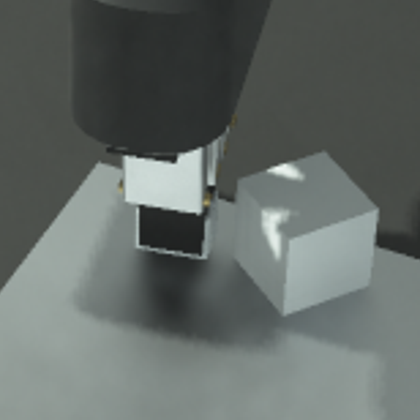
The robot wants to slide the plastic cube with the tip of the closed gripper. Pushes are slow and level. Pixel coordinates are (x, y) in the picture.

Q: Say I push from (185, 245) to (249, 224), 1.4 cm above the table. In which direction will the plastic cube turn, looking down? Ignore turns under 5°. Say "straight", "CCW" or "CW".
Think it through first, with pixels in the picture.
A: In the picture, it goes mostly right.
The center of mass is at (303, 233). Projected to the push's height, it's at (303, 238).
The push's line passes above the center of mass.
Pushing right, above the center of mass, turns it clockwise.
Answer: CW
